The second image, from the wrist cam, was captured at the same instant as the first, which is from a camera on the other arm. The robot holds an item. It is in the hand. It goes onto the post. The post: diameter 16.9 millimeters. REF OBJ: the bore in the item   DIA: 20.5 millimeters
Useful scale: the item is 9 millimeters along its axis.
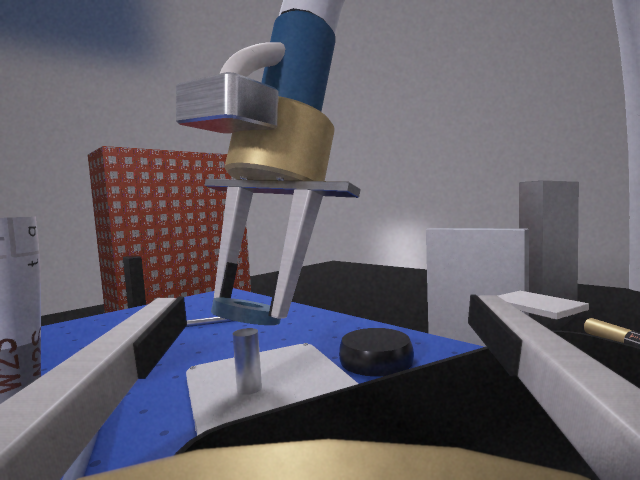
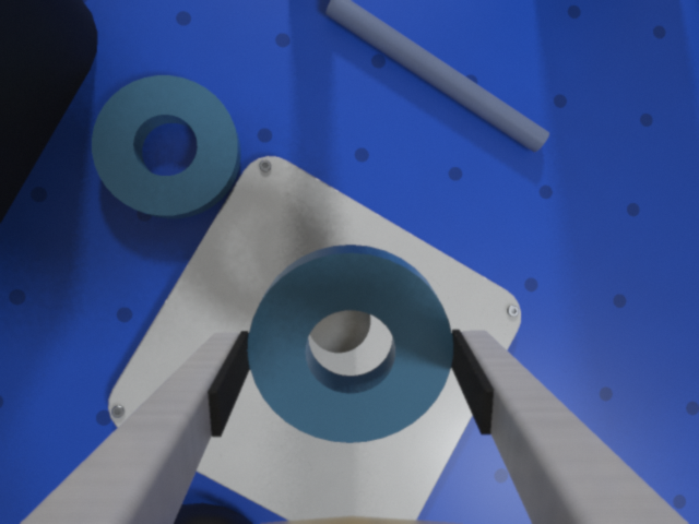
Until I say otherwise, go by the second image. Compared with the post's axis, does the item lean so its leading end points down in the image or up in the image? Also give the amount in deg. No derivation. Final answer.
16° up
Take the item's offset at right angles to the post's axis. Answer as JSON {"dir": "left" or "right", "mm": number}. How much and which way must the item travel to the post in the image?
{"dir": "left", "mm": 2}
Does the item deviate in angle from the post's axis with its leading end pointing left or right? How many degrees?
5° right
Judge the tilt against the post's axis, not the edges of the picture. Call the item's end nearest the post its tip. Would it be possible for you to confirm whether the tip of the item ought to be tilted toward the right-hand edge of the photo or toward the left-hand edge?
It ought to be tilted toward the left-hand edge.
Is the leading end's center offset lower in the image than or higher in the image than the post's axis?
lower
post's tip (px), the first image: (245, 332)
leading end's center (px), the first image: (245, 317)
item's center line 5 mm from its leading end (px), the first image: (247, 310)
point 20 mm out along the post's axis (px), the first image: (243, 302)
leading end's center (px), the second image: (350, 337)
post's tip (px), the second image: (339, 320)
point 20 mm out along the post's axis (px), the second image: (345, 328)
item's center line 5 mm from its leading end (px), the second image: (350, 345)
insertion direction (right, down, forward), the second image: [-0.10, 0.03, 0.99]
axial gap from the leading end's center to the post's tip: 9 mm
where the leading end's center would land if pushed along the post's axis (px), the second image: (347, 333)
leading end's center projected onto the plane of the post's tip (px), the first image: (246, 330)
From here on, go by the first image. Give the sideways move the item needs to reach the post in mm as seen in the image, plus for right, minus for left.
-1 mm
